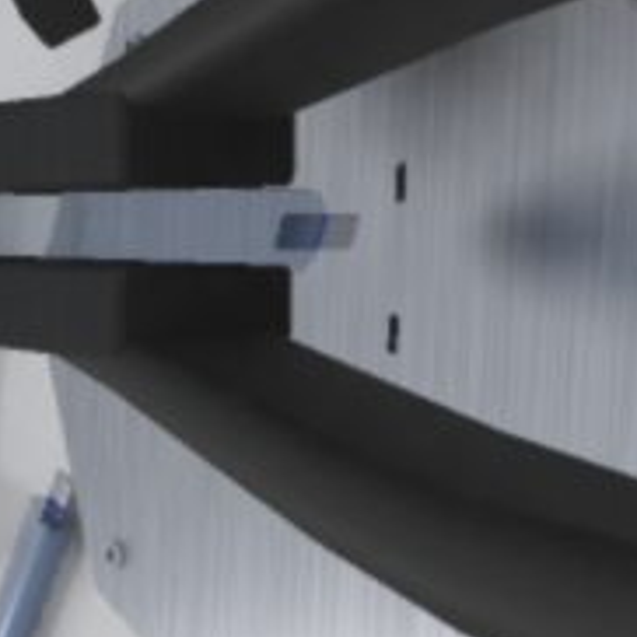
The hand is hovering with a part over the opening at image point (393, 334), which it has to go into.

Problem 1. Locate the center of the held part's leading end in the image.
[353, 231]

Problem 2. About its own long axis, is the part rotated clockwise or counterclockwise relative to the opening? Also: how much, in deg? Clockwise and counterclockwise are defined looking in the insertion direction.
Can't tell exactly from this view: somewhere between 35 degrees clockwise and 6 degrees clockwise. I'd look again from closer, or from another side.

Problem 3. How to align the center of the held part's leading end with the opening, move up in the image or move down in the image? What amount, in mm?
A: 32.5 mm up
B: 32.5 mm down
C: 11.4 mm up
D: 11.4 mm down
D

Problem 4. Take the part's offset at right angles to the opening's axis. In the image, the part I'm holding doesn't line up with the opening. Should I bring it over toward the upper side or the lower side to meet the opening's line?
lower

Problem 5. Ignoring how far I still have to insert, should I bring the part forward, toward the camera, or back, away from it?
I should bring it back.

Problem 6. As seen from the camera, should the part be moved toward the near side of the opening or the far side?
far

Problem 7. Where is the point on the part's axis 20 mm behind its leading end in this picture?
[205, 231]

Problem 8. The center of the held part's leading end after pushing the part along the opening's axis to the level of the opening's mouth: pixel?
[419, 231]

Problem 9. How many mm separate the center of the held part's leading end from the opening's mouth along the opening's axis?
9.6 mm
